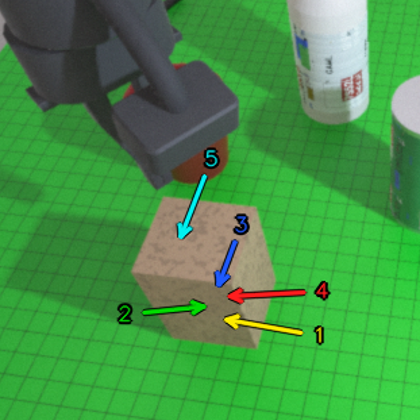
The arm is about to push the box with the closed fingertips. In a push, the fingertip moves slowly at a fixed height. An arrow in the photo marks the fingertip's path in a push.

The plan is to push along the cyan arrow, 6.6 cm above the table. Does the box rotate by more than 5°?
Yes
